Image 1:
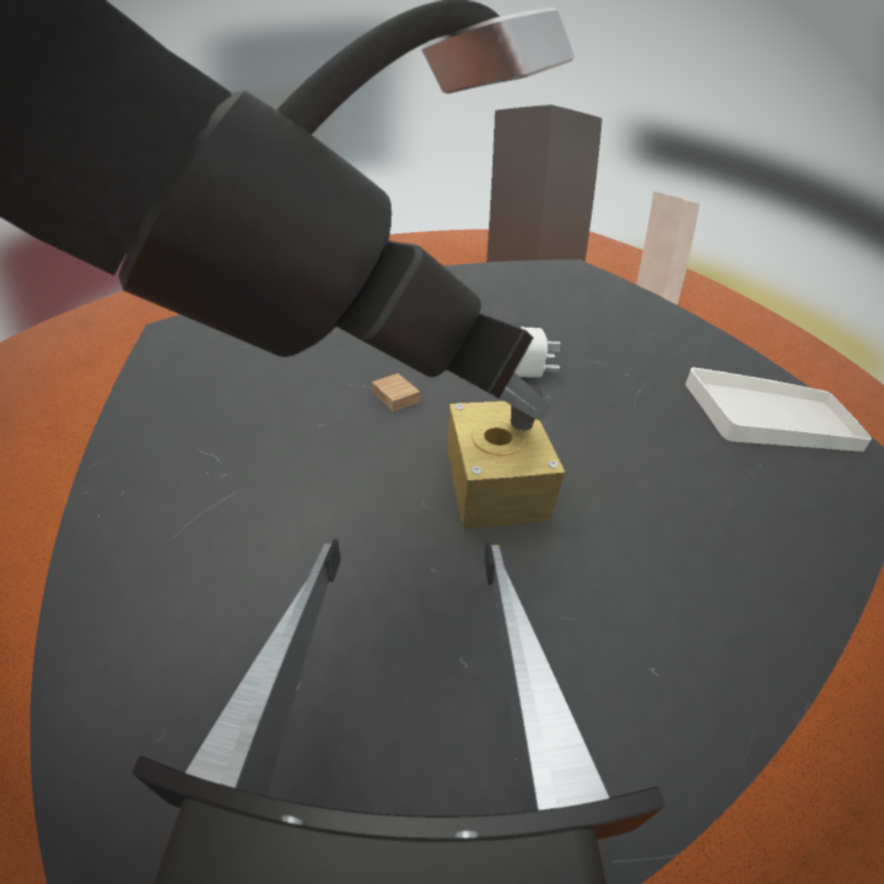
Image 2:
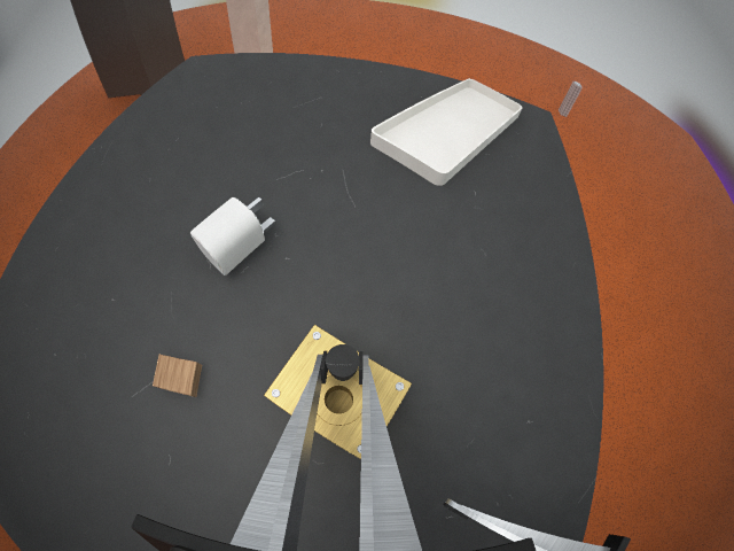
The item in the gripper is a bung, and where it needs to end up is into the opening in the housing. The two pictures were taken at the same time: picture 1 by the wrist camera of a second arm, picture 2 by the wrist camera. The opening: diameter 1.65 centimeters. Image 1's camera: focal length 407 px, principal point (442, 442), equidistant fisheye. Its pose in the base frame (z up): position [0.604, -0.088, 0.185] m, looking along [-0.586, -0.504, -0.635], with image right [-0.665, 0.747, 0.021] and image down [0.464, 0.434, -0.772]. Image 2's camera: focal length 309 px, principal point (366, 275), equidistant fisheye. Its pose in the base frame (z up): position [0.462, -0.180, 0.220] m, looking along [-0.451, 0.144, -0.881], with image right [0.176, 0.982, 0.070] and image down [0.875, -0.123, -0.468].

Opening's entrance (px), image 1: (498, 436)
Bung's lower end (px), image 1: (521, 423)
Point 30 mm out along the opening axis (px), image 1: (504, 391)
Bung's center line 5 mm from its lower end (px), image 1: (522, 416)
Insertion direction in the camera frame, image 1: [-0.02, 0.77, 0.63]
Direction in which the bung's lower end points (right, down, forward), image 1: [-0.04, 0.78, 0.62]
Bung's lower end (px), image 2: (342, 369)
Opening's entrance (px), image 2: (338, 399)
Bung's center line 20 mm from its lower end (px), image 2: (342, 361)
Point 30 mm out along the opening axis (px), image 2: (337, 394)
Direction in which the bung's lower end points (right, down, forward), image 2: [-0.07, 0.49, 0.87]
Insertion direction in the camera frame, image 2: [-0.07, 0.47, 0.88]
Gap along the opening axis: 2.5 mm
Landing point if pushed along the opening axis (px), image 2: (342, 370)
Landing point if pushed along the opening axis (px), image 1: (521, 427)
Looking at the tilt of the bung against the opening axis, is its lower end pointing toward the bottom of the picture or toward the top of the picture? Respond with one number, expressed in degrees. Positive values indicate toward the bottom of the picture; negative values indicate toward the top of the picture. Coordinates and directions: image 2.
1
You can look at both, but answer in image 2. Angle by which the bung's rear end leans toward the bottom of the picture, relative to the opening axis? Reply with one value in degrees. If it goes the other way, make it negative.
-1
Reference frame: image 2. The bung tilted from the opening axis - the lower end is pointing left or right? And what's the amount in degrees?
0°
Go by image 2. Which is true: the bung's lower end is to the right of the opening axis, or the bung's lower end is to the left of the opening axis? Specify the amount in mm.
Right, 1.9 mm
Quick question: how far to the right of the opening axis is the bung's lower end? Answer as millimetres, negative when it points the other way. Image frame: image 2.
1.9
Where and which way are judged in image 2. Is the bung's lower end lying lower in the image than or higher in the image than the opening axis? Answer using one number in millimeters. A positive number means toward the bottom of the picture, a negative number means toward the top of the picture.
-17.2
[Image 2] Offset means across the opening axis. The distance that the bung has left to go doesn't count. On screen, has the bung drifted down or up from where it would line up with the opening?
Up
